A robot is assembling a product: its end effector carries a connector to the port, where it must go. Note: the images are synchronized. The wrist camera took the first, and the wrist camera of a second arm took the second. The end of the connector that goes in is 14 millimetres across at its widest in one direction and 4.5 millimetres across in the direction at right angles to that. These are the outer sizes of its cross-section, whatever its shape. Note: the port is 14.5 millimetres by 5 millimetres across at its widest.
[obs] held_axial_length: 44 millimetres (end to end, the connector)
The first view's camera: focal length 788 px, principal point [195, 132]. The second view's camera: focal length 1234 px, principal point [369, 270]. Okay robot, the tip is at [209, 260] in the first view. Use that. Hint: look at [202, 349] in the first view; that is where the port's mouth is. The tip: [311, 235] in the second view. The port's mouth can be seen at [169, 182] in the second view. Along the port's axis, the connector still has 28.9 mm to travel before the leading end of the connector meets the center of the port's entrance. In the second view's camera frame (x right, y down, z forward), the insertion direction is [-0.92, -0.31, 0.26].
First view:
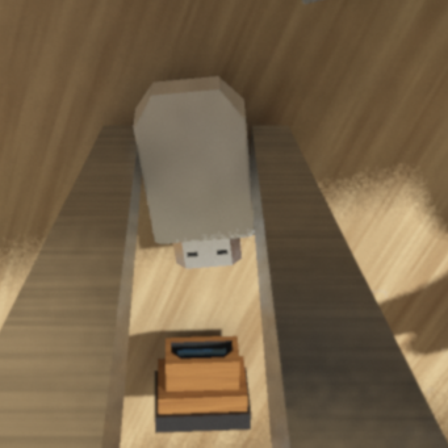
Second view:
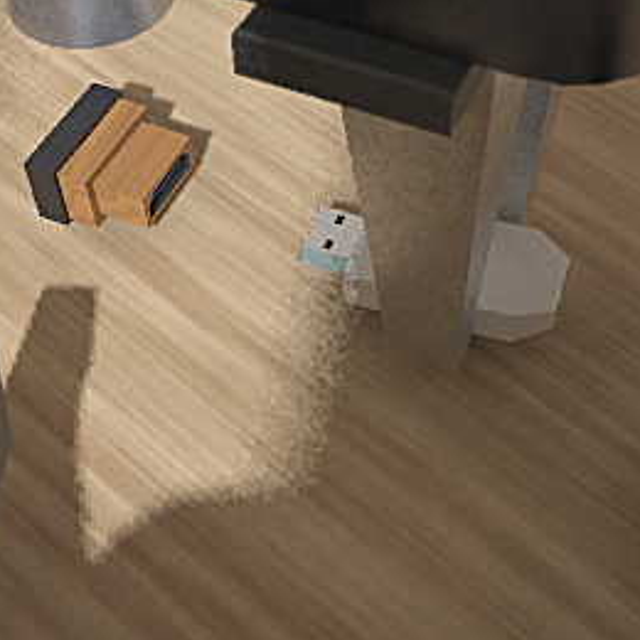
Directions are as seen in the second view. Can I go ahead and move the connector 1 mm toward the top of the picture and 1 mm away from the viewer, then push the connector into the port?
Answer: No. Swing the connector's rear end 5° toward the bottom of the picture and 3° toward the viewer, pivoting on its tip. Twist it 2° anticlockwise, as seen from its rear end. Then make that move, and guide it straight in.

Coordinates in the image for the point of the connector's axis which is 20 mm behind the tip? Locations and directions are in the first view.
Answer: [199, 188]

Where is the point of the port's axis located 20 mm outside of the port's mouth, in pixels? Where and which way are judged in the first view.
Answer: [202, 289]

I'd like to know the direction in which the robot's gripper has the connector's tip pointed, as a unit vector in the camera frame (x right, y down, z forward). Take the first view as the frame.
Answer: [0.11, 0.81, 0.58]

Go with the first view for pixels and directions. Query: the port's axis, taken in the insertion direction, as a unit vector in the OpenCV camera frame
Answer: [0.00, 0.82, 0.58]

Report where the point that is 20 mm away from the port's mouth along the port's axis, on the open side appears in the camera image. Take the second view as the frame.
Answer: [269, 214]

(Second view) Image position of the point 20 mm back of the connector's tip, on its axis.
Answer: [422, 261]

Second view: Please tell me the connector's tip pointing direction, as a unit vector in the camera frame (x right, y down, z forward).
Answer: [-0.95, -0.22, 0.20]

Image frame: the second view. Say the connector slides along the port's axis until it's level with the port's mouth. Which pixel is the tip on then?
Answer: [165, 187]

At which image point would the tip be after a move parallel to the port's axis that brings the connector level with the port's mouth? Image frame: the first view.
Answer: [207, 349]
